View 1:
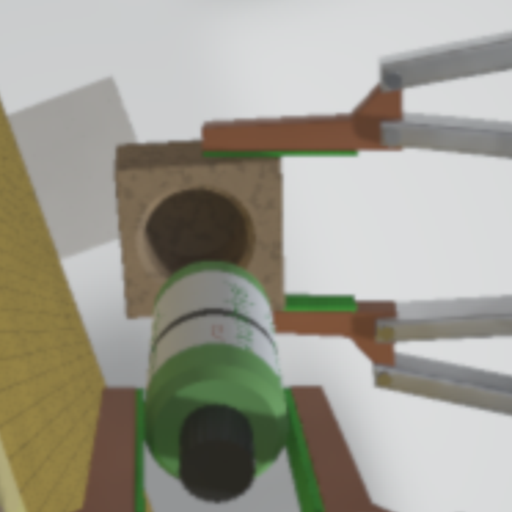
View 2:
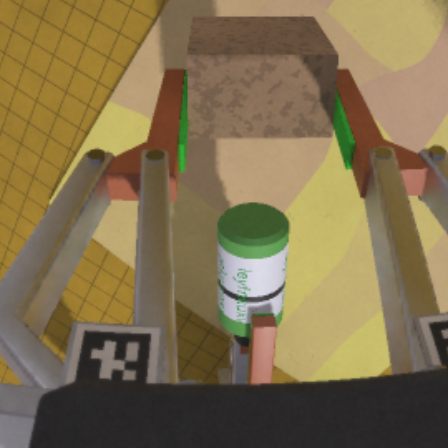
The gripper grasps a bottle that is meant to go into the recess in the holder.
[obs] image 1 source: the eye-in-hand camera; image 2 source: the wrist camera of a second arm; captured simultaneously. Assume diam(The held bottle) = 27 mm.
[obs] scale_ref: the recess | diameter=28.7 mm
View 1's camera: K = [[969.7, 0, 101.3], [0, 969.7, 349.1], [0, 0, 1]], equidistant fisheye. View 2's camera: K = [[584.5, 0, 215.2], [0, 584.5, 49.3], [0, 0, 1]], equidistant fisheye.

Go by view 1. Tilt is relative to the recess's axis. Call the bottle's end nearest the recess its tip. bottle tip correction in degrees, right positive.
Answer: -3
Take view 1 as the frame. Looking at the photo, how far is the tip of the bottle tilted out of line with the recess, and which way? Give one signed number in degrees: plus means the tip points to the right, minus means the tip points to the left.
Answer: 3°
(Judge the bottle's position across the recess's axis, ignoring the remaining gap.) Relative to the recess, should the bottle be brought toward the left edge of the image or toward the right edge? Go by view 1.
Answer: It should be brought toward the left edge.
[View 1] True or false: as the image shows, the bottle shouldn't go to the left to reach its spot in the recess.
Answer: False
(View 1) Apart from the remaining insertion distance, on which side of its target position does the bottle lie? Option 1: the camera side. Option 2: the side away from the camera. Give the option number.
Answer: 2
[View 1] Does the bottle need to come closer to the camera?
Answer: Yes.
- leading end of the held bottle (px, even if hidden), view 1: [211, 311]
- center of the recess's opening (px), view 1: [196, 240]
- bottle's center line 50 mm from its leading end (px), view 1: [215, 426]
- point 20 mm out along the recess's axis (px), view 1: [199, 268]
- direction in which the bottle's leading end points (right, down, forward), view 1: [0.08, -0.46, 0.88]
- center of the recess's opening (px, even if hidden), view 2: [254, 108]
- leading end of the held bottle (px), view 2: [253, 219]
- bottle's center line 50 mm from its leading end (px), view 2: [250, 313]
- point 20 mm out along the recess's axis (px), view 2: [252, 159]
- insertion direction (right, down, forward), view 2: [0.00, -0.95, -0.30]
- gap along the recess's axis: 44.9 mm
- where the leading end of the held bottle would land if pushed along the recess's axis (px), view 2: [257, 109]
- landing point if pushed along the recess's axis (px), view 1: [201, 243]
